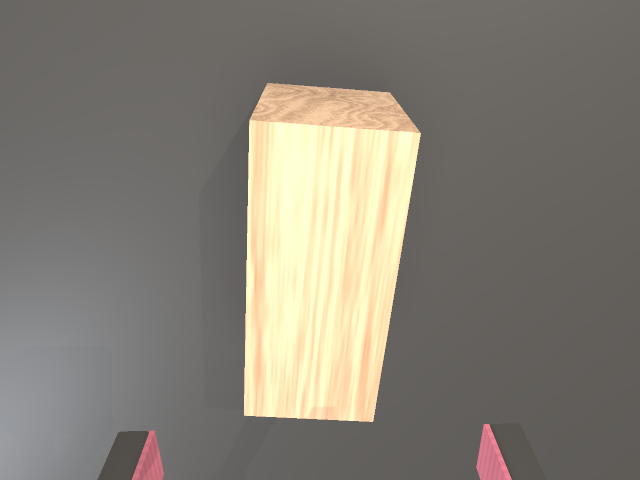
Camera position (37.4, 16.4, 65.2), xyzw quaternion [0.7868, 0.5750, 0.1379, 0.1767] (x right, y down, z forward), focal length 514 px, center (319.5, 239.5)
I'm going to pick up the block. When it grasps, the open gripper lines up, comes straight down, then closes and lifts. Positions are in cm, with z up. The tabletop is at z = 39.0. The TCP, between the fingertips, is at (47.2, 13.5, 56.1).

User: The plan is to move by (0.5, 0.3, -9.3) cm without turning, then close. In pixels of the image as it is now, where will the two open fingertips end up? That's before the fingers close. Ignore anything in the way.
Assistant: (231, 278) and (422, 274)

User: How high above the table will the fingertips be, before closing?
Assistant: 7.8 cm

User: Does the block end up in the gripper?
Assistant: Yes.
